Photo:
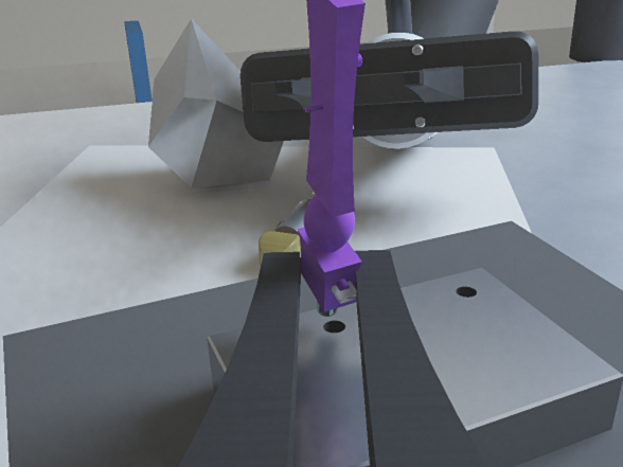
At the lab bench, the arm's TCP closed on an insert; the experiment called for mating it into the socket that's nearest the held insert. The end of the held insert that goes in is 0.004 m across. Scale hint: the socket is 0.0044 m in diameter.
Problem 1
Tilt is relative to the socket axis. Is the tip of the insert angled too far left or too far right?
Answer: Too far left
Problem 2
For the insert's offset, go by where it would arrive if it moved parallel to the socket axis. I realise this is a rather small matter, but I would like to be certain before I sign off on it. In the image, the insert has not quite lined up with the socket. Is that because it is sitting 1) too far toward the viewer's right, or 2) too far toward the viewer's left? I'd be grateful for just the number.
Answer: 2
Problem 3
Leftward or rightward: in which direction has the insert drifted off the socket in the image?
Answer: Leftward
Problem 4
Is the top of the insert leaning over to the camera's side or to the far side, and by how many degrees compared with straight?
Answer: To the camera's side, 14 degrees.
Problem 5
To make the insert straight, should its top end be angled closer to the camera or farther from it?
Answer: It should be angled farther from the camera.
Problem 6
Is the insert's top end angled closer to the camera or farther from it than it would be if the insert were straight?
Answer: It's angled closer to the camera.
